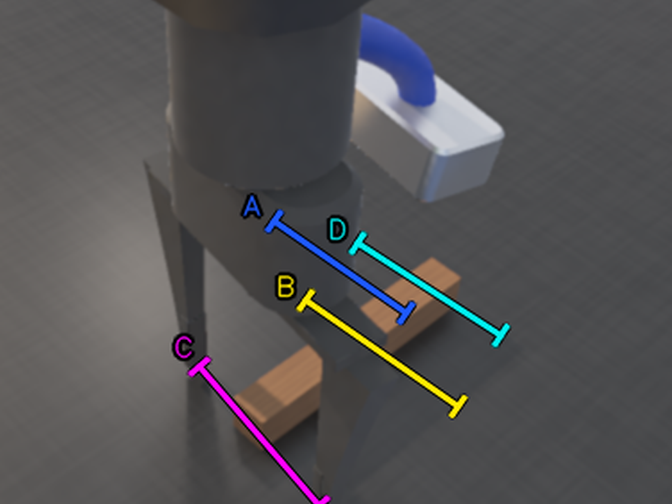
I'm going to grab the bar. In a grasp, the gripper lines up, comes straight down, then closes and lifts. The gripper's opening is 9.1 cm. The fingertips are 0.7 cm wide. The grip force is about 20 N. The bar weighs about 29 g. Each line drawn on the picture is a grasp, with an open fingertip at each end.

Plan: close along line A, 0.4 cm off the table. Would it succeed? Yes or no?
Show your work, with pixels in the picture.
Open fingertips: (274, 221) and (406, 313)
Way in: a finger hits the bar at (405, 297).
Answer: No
